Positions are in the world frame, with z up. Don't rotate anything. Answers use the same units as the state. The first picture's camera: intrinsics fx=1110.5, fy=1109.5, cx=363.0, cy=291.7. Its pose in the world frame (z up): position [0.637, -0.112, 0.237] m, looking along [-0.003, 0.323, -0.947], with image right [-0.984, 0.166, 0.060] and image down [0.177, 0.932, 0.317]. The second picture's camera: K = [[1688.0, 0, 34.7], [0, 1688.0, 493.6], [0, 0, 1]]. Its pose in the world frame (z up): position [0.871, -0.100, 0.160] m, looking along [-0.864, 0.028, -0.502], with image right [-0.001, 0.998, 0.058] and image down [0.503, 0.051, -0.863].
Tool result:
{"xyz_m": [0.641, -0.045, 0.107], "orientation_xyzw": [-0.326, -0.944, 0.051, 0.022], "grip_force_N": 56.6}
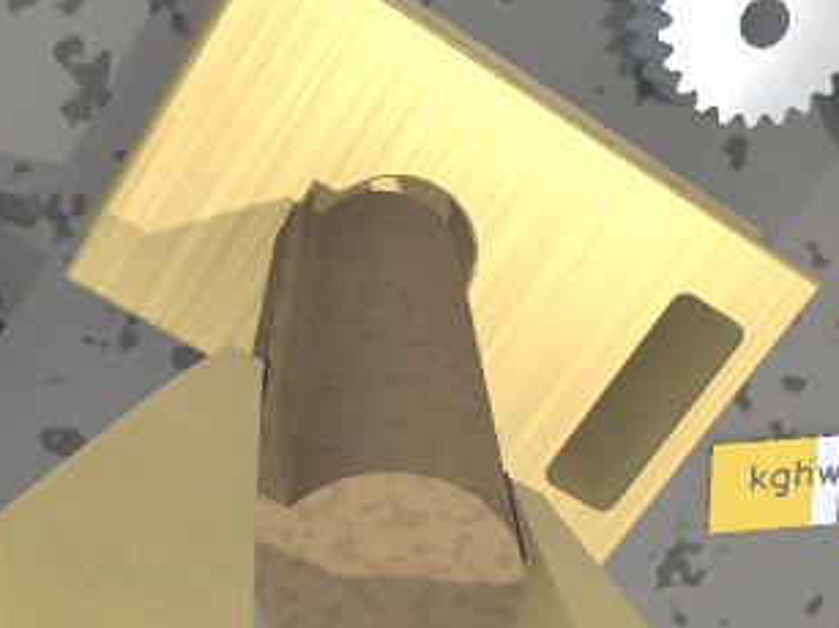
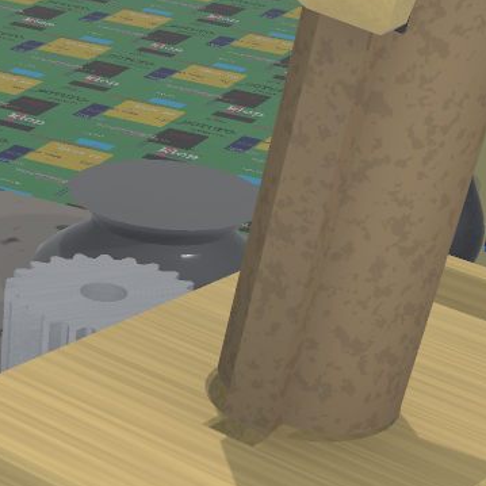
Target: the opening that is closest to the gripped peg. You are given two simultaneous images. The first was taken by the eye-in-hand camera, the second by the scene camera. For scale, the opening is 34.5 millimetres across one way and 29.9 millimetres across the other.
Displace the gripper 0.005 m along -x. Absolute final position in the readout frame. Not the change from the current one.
[0.636, -0.045, 0.107]
